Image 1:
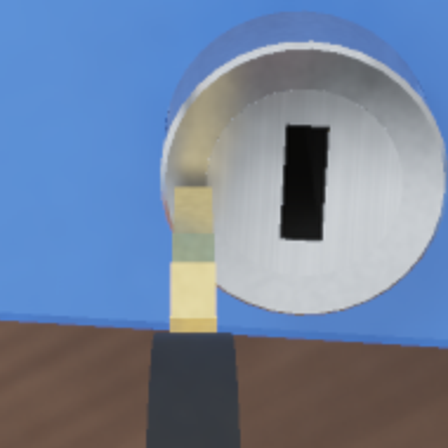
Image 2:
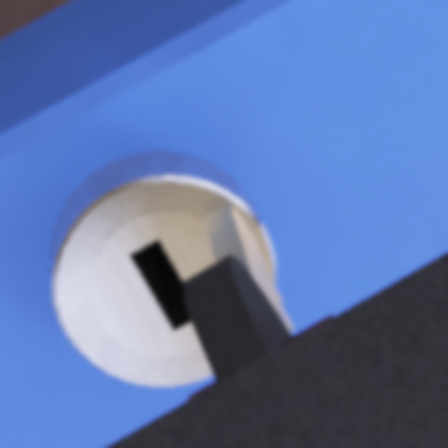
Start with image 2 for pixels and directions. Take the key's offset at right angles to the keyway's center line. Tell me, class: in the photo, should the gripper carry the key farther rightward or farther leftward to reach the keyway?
It should carry it farther leftward.
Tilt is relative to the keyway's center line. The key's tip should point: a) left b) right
a
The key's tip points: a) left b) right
b
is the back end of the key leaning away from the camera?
no
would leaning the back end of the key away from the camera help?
yes
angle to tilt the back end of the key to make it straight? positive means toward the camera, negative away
-2.3°
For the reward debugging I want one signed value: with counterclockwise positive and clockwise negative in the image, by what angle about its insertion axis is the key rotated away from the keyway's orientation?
2.7°
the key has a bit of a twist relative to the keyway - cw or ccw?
ccw
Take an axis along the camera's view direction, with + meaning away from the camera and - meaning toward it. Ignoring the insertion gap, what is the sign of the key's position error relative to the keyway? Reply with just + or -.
-
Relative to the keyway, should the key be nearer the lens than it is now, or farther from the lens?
Farther
